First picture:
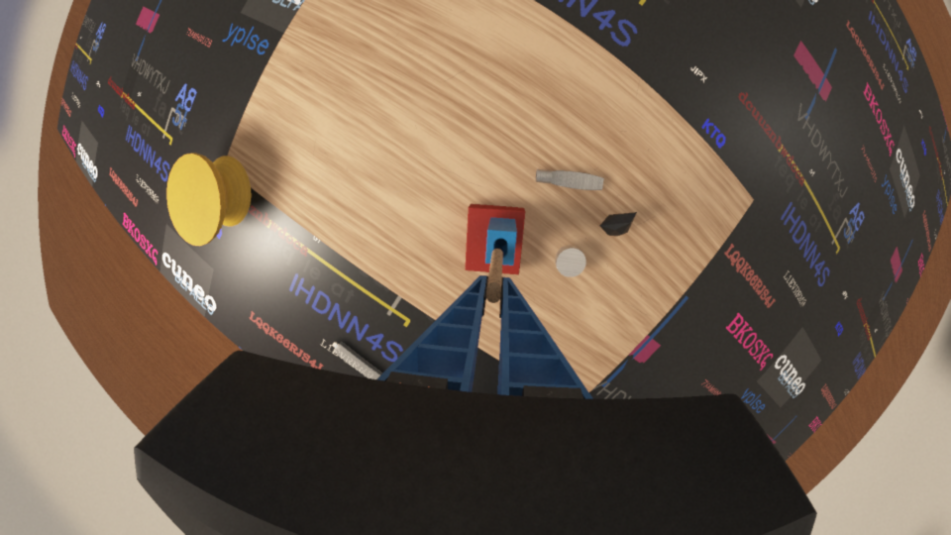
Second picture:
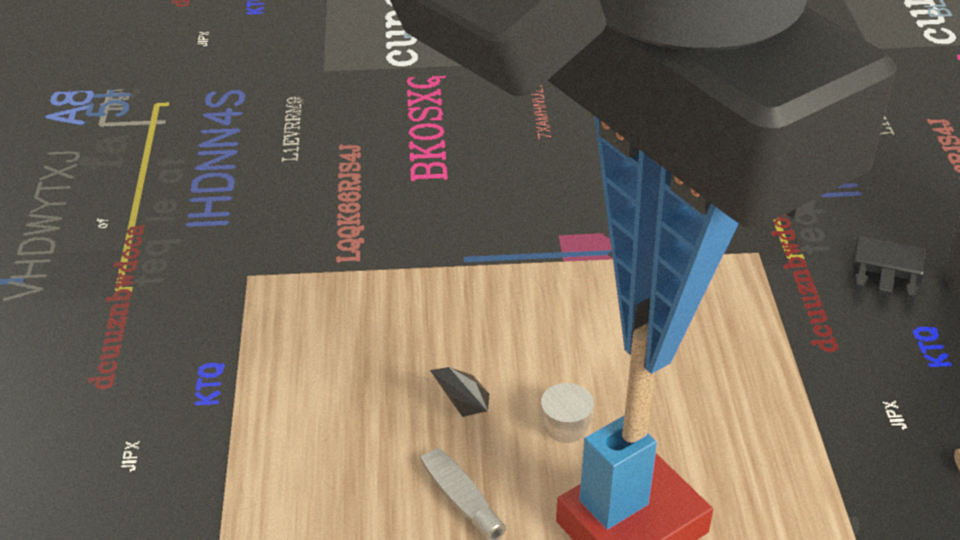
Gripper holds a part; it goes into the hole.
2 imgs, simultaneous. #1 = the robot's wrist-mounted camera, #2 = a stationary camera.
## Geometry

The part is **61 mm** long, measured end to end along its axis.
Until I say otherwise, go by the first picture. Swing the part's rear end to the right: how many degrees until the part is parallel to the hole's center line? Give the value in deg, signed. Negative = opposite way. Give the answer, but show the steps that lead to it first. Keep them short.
Tip at [497, 256]
50 mm back along its center line: [494, 284]
If it were straight, that would be at [494, 284]
The difference has a component of 0.3 px to the left
At about 1.85 px/mm, that's 0.3 / 1.85 = 0.2 mm
Its rear end leans asin(0.2 / 50) = 0° that way
Final answer: 0
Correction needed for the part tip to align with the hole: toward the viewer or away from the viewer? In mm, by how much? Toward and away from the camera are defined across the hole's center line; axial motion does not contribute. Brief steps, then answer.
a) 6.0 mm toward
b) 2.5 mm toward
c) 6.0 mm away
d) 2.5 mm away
The first picture: tip at [497, 256], hole at [500, 247]
The second picture: tip at [634, 433], hole at [620, 439]
Let g be the gap along the axis, d the offset away from the first picture's camera, and s the offset to the right in the first picture
s ≈ -2.1 mm
In the first picture it looks 6.2 mm out along the axis: 0.28 g + 0.96 d + 0.02 s = 6.2
In the second picture it looks 3.2 mm out along the axis: 0.65 g + 0.54 d + 0.54 s = 3.2
Solving: g = 1.7 mm, d = 6.0 mm
Final answer: a
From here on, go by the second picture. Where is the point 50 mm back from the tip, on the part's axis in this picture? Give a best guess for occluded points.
[644, 351]
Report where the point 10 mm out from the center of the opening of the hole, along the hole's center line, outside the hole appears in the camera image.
[622, 423]
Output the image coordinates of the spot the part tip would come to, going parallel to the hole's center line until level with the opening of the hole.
[634, 435]
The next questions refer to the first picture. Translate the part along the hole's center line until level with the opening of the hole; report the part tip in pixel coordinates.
[497, 256]
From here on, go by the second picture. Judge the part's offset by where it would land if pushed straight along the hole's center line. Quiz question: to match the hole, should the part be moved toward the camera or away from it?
Toward it
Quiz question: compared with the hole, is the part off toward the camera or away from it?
Away from it
